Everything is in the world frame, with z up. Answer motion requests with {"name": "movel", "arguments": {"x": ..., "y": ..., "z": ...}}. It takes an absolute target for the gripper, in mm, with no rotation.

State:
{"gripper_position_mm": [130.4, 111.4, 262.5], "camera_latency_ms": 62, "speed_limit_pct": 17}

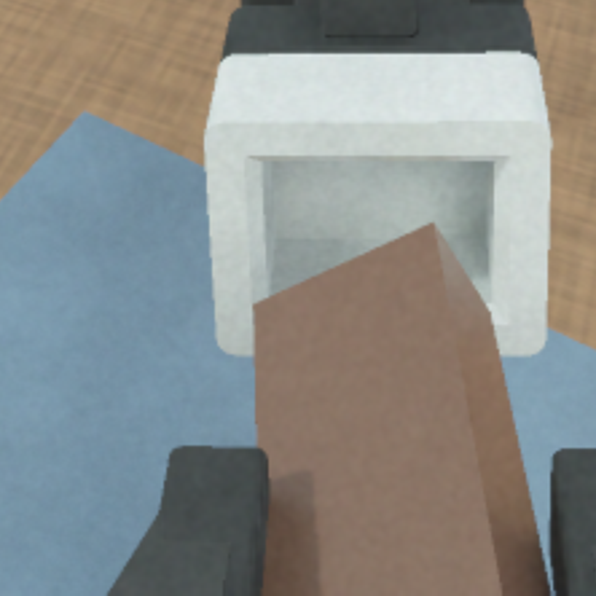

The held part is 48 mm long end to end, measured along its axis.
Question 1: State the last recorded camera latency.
62 ms
